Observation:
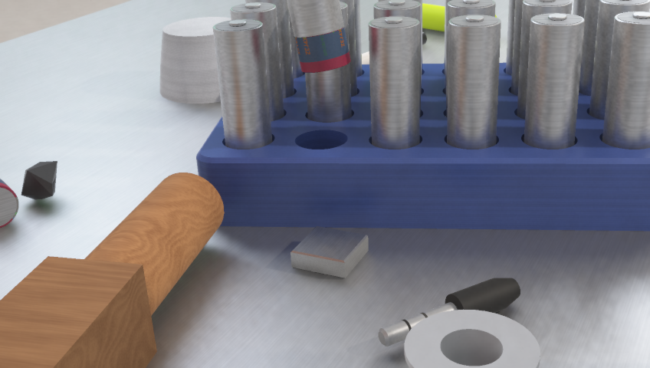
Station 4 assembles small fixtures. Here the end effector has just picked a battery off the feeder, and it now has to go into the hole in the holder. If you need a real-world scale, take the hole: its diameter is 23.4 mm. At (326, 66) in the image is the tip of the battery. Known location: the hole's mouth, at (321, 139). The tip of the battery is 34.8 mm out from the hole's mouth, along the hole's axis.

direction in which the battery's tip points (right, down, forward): [0.19, 0.93, 0.32]
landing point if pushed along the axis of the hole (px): (330, 143)
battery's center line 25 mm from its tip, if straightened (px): (323, 6)
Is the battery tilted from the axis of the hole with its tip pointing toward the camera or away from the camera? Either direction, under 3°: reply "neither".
toward
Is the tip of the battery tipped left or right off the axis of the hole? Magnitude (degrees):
right, 8.4°
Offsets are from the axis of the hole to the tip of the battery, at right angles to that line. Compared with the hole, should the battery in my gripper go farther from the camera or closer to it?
It should go farther from the camera.
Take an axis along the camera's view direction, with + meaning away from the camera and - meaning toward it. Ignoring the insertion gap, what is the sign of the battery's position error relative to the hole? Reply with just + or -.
-
